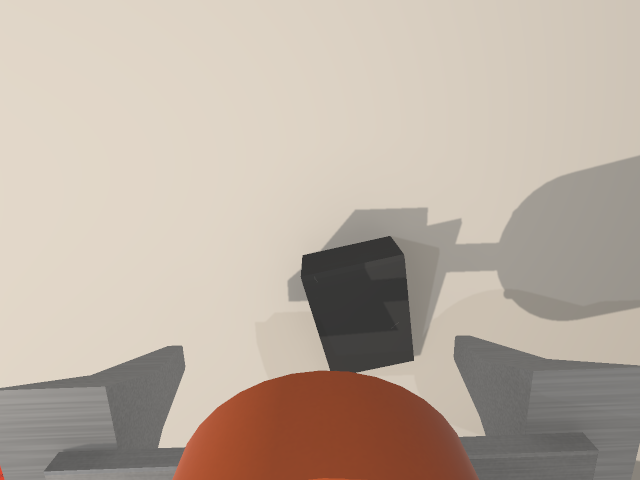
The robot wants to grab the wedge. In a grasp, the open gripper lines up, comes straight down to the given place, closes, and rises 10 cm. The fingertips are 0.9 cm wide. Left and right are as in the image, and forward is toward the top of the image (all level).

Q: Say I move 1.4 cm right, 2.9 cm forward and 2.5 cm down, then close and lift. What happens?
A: It's held firmly, and lifts cleanly.
